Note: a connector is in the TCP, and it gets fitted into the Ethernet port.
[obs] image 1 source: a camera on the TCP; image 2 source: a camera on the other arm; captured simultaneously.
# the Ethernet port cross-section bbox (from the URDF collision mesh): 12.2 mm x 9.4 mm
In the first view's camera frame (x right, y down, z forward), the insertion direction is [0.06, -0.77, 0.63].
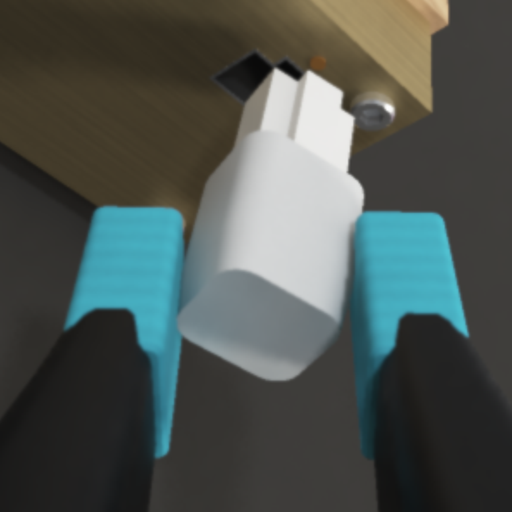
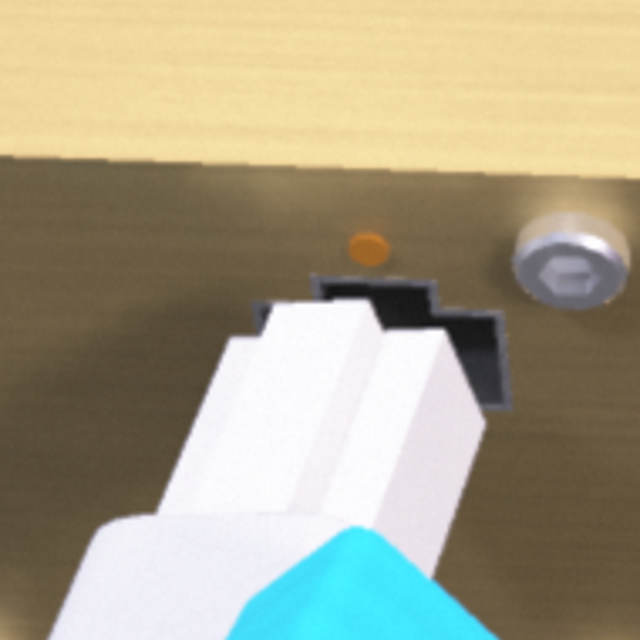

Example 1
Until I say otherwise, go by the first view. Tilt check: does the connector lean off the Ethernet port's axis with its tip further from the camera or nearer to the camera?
Further
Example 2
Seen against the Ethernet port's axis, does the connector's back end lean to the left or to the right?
Left
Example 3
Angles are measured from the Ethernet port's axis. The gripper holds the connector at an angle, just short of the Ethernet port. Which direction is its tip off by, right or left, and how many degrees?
Right, 4 degrees
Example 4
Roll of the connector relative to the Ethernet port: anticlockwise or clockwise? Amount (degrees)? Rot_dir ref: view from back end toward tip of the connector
Anticlockwise, 15 degrees
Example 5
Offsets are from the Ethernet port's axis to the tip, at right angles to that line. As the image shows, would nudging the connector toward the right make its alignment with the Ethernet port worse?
Yes
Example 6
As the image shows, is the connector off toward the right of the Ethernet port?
Yes
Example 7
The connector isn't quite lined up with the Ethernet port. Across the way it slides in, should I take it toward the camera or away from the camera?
away
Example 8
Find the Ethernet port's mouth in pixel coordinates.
[267, 92]
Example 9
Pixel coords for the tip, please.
[299, 109]
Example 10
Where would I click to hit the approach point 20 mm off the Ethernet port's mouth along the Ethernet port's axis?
[253, 213]
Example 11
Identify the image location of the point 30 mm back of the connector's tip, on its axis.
[265, 285]
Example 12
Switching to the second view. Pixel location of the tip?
[359, 377]
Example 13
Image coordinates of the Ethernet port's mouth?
[383, 356]
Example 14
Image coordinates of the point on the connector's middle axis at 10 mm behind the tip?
[302, 526]
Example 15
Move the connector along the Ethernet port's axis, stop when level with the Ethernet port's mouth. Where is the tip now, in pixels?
[375, 280]
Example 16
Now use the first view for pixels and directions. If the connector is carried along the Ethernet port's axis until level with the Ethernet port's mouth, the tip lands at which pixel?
[303, 71]
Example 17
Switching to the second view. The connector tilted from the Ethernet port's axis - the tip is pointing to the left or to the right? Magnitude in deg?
Right, 9 degrees
